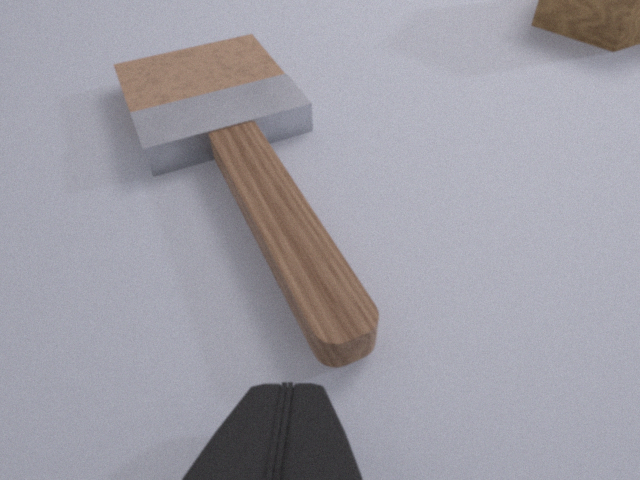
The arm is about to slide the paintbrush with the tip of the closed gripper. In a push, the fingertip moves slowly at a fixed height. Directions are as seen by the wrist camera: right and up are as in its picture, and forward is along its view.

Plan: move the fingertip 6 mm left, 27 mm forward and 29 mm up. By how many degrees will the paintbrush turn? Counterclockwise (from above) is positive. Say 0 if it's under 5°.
0
